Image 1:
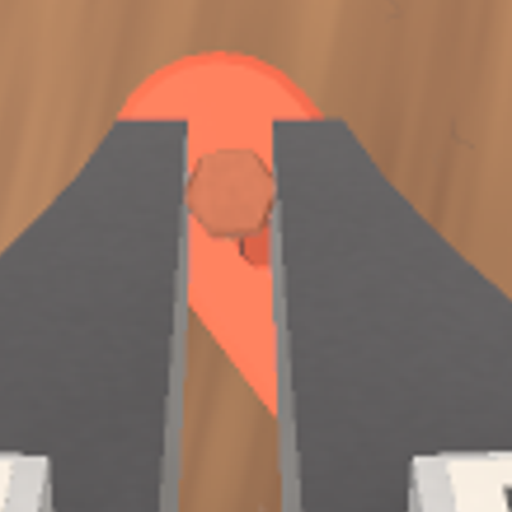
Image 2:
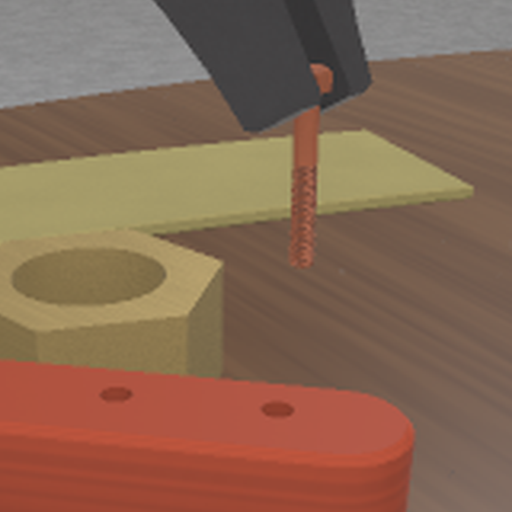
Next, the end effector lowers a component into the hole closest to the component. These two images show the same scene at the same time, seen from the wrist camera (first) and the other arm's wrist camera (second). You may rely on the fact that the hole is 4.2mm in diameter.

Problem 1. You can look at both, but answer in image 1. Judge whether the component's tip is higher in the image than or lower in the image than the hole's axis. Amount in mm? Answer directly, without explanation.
1.1 mm higher
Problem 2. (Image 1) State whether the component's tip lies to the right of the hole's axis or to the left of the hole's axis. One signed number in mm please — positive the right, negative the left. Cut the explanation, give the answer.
-2.0
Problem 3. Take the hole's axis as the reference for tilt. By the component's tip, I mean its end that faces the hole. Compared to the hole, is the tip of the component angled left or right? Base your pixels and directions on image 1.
Left.
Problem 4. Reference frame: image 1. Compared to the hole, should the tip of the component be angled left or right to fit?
Right.
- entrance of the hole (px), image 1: [263, 243]
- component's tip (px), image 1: [230, 221]
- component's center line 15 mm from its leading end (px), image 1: [231, 204]
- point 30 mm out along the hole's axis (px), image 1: [255, 232]
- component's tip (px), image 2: [301, 263]
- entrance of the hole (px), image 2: [277, 409]
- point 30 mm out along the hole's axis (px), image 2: [286, 178]
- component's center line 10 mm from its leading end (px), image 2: [304, 183]
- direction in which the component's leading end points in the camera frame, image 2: [0.00, 0.85, 0.52]
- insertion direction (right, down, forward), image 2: [-0.01, 0.88, 0.48]
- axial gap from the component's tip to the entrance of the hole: 19.3 mm
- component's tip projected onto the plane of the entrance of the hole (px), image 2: [295, 407]
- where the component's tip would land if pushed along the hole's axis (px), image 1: [238, 230]
